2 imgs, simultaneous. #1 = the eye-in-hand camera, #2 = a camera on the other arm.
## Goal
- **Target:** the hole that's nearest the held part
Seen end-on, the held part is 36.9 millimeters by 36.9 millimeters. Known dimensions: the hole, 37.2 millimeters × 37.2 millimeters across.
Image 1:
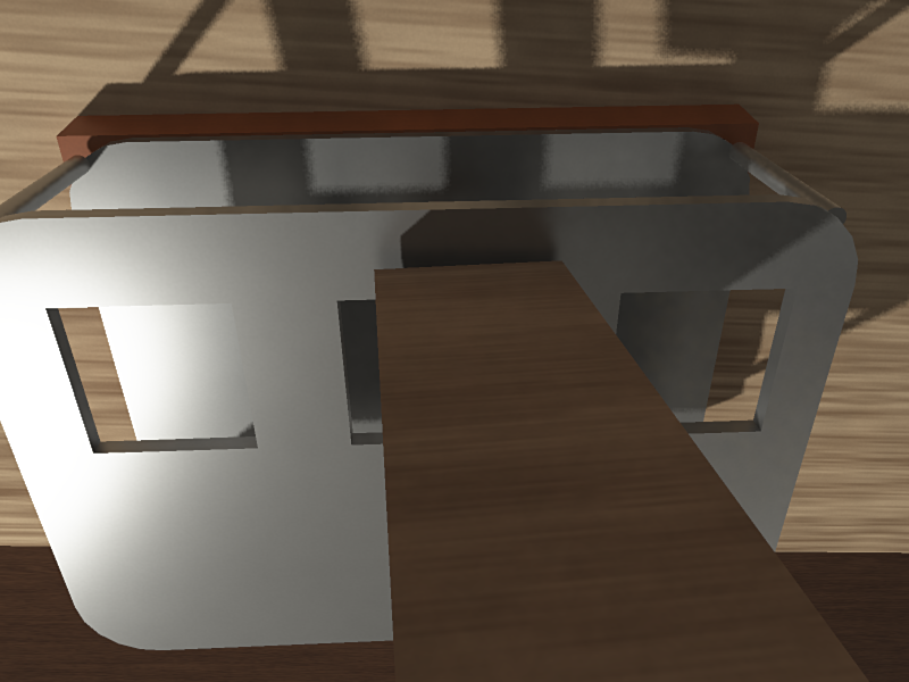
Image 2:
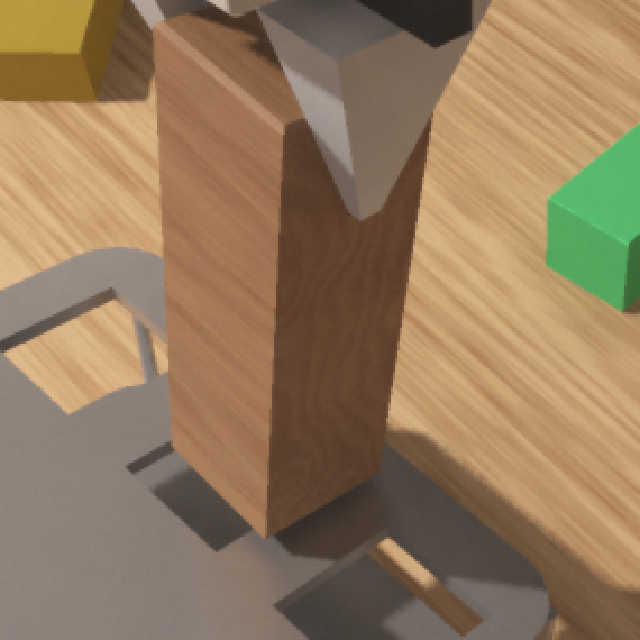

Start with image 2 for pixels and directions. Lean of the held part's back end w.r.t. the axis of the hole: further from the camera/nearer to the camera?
nearer
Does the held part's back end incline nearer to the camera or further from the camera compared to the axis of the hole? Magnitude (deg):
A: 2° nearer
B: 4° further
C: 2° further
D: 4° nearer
A
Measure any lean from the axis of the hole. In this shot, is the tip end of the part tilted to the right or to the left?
It's tilted to the left.
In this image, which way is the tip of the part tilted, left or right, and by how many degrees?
Left, 5 degrees
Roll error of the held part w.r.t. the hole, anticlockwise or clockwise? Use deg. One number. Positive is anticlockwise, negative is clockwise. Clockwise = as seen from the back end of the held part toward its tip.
0
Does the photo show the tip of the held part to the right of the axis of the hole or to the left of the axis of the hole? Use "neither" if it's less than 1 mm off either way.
right
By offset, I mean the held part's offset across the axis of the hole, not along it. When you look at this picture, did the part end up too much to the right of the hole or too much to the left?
right
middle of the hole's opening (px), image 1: (430, 374)
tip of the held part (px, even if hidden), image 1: (468, 346)
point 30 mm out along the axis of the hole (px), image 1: (432, 463)
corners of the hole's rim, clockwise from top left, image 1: (336, 300), (518, 295), (512, 439), (351, 445)
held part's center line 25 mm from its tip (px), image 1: (487, 410)
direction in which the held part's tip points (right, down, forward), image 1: [-0.12, -0.44, 0.89]
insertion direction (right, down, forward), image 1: [-0.04, -0.50, 0.87]
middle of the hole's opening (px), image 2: (229, 472)
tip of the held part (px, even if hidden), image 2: (277, 462)
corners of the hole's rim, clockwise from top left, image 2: (124, 466), (242, 399), (333, 478), (216, 552)
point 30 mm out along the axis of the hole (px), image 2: (218, 388)
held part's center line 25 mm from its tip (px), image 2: (280, 394)
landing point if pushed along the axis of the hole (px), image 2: (278, 473)
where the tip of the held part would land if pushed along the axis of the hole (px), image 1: (466, 337)
